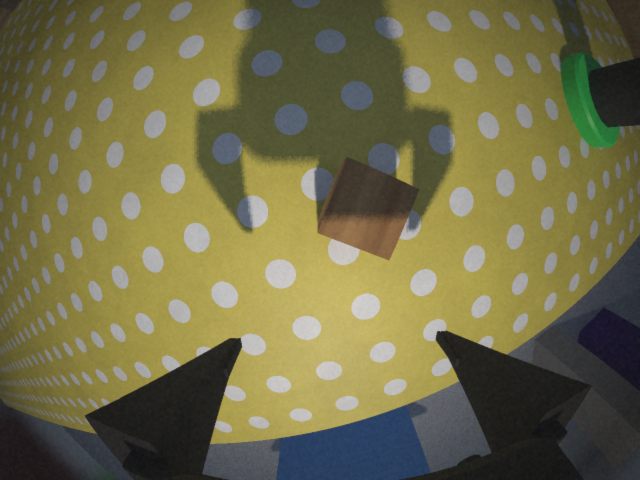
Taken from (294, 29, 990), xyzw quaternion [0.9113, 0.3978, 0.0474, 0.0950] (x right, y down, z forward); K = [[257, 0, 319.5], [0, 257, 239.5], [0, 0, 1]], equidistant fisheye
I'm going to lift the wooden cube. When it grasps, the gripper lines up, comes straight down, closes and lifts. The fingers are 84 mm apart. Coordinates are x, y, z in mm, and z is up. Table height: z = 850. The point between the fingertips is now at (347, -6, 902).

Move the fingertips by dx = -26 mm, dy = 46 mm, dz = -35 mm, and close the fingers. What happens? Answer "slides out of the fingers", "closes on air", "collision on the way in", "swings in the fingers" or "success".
success
